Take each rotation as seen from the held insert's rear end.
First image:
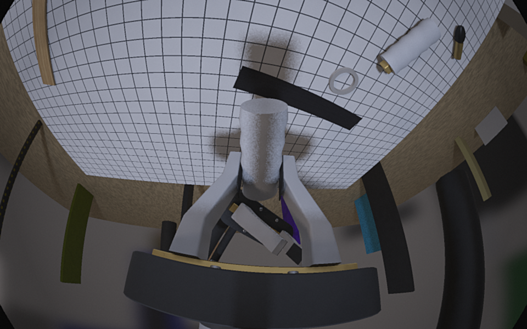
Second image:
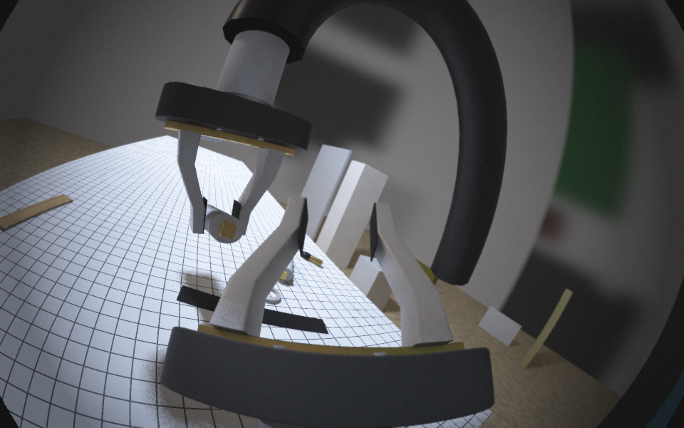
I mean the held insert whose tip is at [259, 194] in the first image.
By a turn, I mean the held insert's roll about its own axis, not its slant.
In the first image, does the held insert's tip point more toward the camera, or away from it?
Away

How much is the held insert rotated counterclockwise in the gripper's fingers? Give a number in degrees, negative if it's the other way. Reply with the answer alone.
14
